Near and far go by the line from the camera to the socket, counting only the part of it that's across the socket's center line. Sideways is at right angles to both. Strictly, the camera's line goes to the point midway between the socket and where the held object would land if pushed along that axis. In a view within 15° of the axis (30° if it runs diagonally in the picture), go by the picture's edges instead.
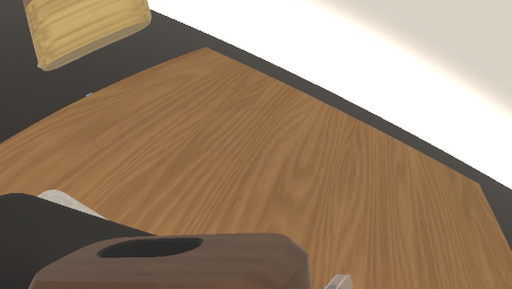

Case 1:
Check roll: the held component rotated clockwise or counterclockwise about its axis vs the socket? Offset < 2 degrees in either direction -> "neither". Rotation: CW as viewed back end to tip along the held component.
Counterclockwise
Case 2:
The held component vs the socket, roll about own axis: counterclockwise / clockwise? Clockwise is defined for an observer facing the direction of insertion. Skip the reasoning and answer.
Counterclockwise
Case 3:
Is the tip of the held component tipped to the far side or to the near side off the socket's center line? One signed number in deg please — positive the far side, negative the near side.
0
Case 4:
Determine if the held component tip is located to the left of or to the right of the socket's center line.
Left
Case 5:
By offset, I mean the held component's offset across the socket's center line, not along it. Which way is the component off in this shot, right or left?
It's off to the left.
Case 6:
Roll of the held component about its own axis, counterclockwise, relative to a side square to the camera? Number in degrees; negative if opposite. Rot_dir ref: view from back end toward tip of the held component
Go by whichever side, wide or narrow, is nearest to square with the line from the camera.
1
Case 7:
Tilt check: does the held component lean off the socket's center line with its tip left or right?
Right
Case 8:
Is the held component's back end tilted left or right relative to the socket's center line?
Left
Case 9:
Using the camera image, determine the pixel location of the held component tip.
(96, 45)
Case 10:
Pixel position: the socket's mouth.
(147, 247)
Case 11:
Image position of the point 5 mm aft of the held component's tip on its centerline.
(88, 14)
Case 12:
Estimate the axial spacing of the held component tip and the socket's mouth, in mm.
31.6 mm
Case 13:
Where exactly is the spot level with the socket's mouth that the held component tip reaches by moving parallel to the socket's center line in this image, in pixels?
(115, 255)
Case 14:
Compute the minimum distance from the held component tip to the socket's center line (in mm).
5.6 mm
